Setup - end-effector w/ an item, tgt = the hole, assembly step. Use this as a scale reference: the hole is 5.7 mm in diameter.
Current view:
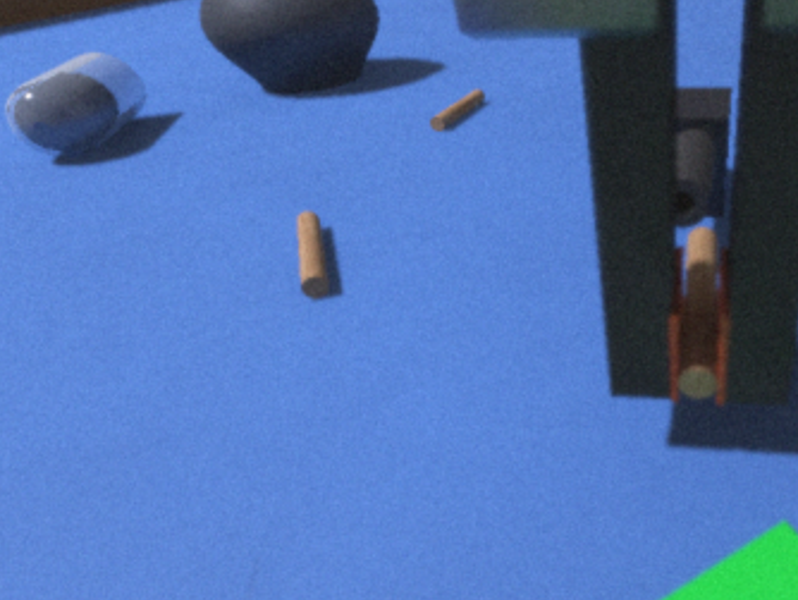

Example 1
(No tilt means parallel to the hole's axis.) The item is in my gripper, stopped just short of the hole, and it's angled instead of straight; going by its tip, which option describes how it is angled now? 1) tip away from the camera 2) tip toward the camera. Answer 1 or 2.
2
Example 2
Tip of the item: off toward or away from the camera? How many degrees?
Toward, 4°
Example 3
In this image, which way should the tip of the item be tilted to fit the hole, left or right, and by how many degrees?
Right, 3 degrees
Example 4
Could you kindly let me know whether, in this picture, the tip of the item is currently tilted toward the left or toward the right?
The tip is tilted toward the left.
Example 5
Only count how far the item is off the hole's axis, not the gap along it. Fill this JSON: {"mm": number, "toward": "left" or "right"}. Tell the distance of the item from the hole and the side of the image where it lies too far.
{"mm": 5.1, "toward": "right"}
